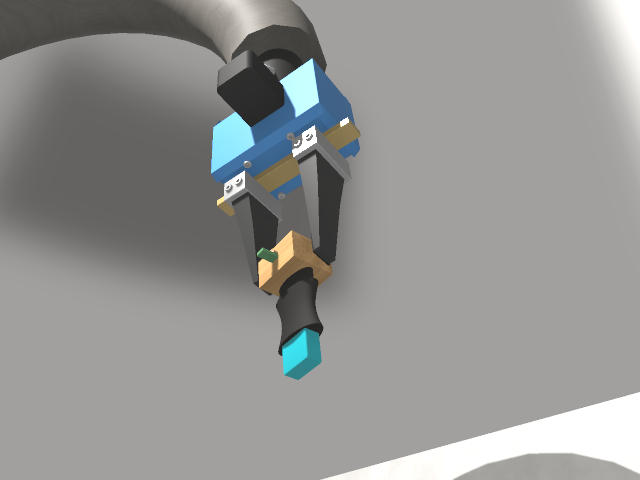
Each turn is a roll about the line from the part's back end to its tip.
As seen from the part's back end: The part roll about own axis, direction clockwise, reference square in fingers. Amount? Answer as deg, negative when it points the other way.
+16

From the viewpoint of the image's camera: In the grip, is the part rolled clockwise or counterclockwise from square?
Counterclockwise

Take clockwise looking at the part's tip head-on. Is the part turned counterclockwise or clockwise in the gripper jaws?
Counterclockwise

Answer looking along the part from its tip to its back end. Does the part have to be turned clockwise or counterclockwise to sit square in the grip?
Clockwise
